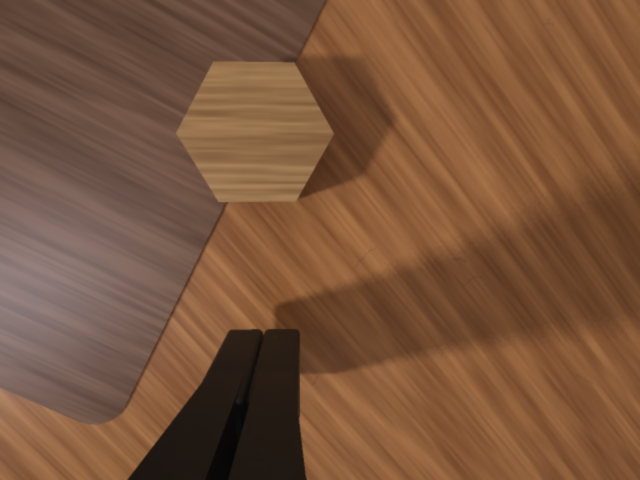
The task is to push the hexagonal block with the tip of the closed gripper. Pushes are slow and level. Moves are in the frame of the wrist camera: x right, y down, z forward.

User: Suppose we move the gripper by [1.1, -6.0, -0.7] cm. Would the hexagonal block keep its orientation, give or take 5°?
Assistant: No.
